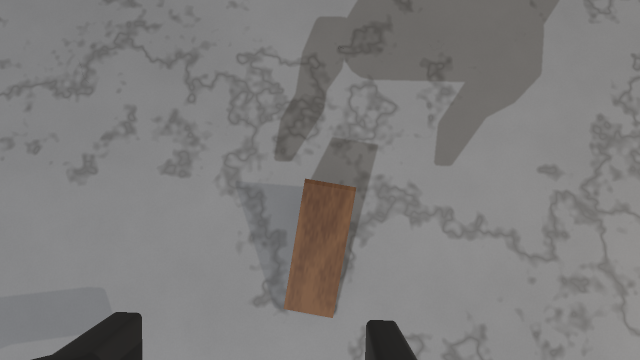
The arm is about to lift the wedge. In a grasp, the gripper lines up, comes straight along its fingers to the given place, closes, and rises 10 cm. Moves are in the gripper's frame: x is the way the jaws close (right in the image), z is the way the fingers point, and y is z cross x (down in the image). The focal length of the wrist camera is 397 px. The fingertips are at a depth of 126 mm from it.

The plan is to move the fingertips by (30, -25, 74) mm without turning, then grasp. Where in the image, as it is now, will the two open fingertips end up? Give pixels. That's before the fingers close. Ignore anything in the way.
(268, 224) and (411, 229)

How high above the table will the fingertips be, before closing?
8 mm

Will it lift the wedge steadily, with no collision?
Yes.

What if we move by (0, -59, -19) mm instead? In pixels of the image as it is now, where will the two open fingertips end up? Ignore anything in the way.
(109, 154) and (380, 161)

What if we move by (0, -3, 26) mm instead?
(173, 302) and (358, 307)
